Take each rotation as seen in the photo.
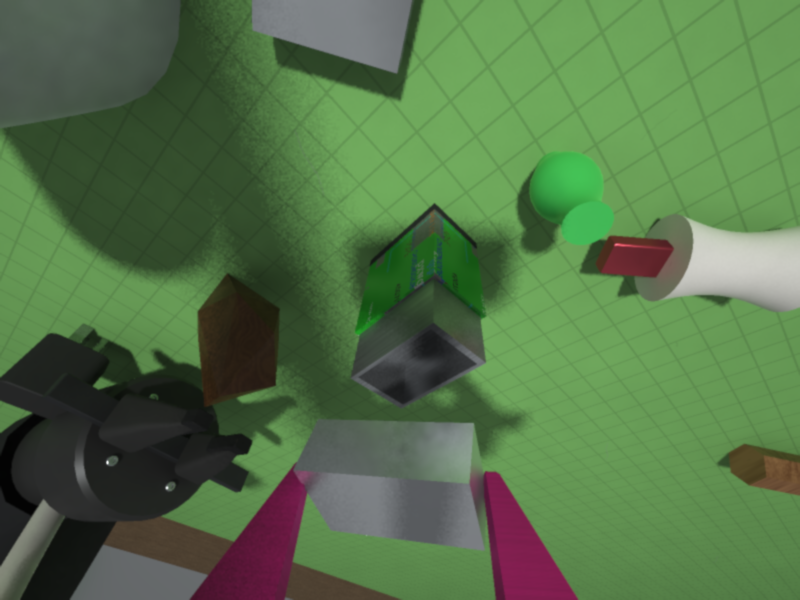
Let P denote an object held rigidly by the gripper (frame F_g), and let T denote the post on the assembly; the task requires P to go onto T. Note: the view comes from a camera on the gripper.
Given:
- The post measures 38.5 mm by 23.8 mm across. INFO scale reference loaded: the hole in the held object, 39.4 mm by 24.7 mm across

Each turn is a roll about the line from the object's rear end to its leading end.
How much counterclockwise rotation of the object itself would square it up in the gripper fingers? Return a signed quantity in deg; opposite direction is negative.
-16
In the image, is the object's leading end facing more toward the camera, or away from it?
away
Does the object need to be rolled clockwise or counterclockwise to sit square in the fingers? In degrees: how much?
clockwise, 16°
